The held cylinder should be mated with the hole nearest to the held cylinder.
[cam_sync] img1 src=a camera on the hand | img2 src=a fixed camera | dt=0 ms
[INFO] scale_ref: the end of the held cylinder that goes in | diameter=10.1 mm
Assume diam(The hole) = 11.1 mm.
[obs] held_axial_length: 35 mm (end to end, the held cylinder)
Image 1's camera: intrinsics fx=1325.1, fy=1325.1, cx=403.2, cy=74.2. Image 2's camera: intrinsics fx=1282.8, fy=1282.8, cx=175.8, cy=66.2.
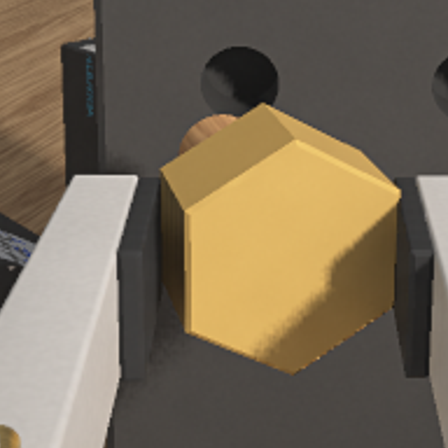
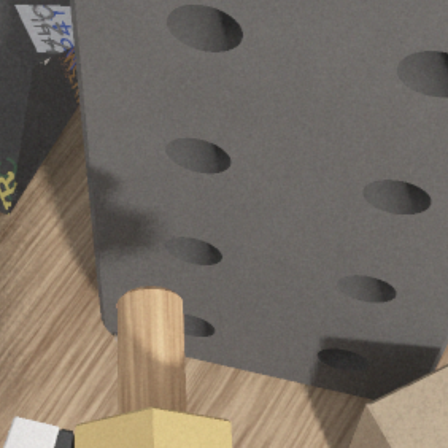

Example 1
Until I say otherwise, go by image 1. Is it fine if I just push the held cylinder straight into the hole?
Not yet. Swing the held cylinder's tail end 15 degrees to the left and 3 degrees away from the viewer, pivoting on its tip. Move the held cylinder 1.8 mm to the right and 1.2 mm toward the viewer. Then slide it straight in.
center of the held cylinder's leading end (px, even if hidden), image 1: (217, 151)
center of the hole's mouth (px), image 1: (240, 84)
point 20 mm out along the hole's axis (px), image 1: (235, 129)
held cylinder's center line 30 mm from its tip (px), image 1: (281, 242)
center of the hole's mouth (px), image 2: (198, 156)
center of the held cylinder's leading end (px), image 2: (149, 297)
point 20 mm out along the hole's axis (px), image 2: (170, 264)
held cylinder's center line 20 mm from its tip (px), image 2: (152, 424)
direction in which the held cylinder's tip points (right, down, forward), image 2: [-0.03, -0.82, 0.57]
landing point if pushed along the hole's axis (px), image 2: (186, 156)
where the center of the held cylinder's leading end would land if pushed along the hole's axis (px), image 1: (226, 90)

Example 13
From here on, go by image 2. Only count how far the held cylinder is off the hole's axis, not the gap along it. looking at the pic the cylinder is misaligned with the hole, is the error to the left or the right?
to the left

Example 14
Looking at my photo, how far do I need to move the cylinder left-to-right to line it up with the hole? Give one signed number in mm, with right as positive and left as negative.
+1.8 mm
